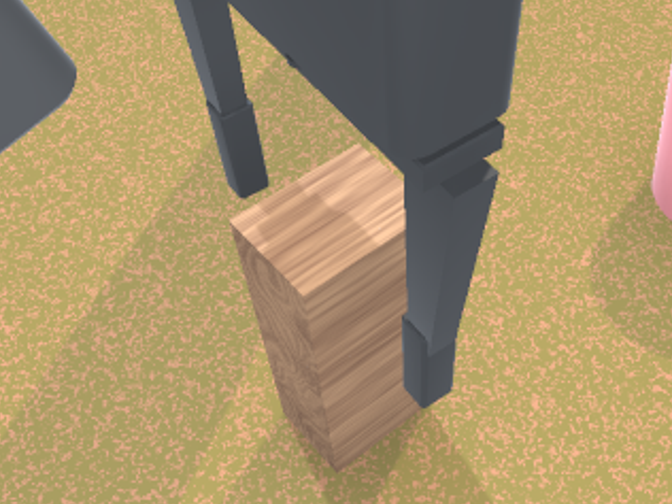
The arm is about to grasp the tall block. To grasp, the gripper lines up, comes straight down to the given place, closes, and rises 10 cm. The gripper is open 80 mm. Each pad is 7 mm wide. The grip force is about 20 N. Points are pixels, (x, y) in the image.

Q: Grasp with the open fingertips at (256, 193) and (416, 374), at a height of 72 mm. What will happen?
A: It's held firmly, and lifts cleanly.
